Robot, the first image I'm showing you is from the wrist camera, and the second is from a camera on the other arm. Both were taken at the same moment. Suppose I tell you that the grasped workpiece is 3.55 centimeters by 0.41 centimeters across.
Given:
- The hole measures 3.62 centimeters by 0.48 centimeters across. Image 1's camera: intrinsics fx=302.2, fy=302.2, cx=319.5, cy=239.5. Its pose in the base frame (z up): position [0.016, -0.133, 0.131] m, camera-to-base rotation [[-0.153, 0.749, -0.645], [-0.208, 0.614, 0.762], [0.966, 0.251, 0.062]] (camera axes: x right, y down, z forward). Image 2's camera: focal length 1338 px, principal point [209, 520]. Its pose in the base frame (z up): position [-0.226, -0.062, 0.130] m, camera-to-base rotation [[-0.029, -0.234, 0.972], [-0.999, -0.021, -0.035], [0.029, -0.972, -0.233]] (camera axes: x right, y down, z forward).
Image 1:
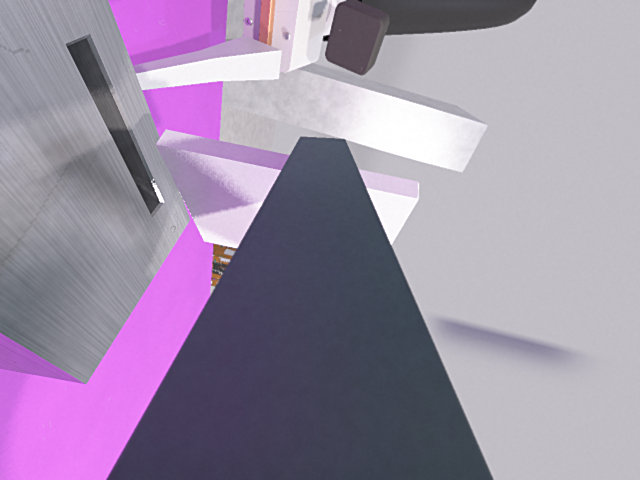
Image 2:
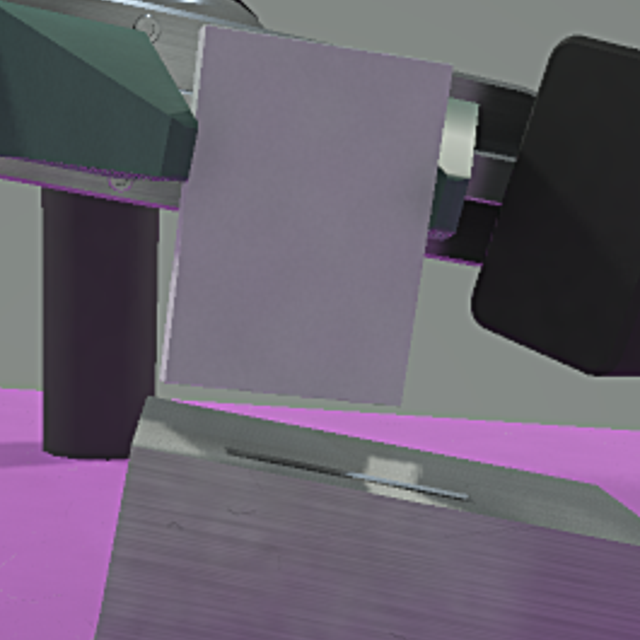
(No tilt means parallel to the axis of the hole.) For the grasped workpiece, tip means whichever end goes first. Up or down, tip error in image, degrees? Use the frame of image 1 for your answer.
Up 4°
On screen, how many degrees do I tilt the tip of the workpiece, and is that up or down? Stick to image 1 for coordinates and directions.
4°, down
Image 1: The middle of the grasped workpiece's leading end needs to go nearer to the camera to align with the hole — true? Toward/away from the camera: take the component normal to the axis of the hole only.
yes
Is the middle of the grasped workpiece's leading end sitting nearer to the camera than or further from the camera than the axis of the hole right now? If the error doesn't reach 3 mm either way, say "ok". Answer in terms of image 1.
further
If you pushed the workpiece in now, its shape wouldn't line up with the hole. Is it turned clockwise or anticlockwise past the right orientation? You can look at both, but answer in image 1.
It's turned anticlockwise past it.
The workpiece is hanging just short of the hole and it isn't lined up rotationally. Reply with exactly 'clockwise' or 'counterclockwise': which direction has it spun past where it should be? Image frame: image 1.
counterclockwise
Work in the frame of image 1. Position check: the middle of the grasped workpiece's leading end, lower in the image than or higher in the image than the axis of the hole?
lower
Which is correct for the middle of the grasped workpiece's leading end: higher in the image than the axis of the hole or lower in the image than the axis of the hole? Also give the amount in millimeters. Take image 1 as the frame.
9.8 mm lower
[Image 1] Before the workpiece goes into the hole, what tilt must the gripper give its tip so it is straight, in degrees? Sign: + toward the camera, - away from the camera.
-2°
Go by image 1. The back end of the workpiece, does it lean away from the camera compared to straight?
Yes
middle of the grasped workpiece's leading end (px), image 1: [188, 196]
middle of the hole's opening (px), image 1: [127, 143]
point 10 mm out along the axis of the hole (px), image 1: [173, 148]
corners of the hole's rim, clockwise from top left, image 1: [69, 46], [89, 38], [162, 202], [152, 214]
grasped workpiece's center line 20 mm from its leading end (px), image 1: [271, 213]
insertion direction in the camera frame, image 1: [-0.99, -0.14, 0.06]
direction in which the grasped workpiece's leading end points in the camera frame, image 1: [-0.98, -0.21, 0.02]
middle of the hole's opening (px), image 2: [349, 475]
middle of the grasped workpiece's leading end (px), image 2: [281, 393]
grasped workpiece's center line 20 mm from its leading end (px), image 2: [300, 254]
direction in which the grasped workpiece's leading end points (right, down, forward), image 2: [-0.12, 0.97, 0.21]
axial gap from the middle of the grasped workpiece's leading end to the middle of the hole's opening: 9.8 mm
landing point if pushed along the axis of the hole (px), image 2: [267, 458]
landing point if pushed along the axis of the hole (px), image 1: [148, 190]
